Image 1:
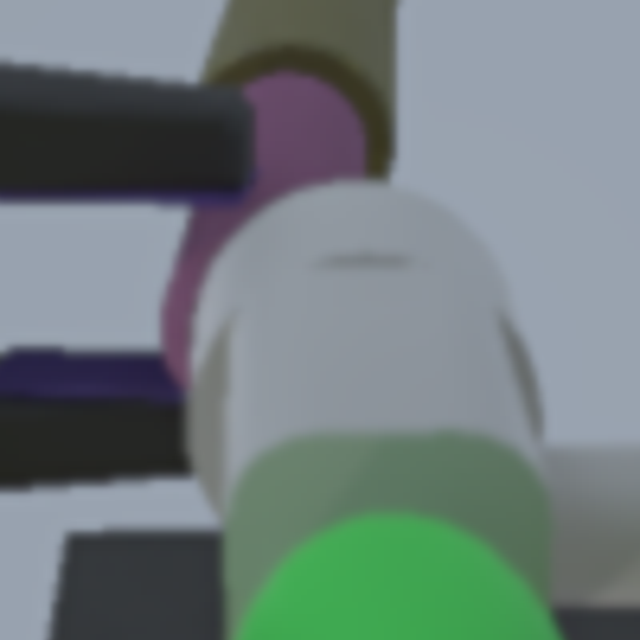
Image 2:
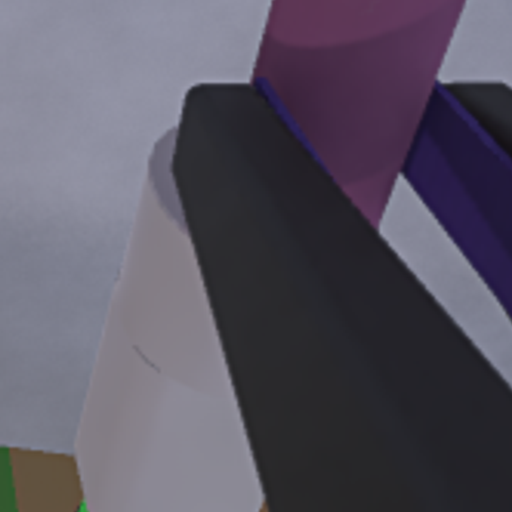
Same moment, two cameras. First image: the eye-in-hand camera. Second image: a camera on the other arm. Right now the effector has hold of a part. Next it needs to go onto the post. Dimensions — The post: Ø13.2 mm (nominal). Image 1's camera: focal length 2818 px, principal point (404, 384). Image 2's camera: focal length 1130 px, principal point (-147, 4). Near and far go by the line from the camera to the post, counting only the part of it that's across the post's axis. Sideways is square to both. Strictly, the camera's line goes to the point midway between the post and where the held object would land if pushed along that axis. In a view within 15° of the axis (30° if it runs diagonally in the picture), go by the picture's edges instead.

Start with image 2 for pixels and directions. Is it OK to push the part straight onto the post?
Not yet. Tilt the part's back end 2 degrees closer to the camera, pivoting on its leading end. Move the part 3 mm right and 6 mm closer to the camera. Then slide it straight on.
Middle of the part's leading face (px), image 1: (355, 337)
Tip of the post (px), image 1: (255, 335)
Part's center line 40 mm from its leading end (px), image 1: (380, 552)
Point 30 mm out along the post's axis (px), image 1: (228, 484)
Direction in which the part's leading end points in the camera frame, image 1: [-0.05, -0.30, 0.95]
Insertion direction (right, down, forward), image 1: [0.00, -0.30, 0.95]
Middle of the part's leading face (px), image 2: (262, 185)
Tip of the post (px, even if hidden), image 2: (289, 231)
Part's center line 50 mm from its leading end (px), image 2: (162, 477)
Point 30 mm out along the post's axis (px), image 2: (221, 438)
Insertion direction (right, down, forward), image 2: [0.02, -0.83, -0.55]
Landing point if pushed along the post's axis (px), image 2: (263, 180)
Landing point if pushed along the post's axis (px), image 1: (356, 335)
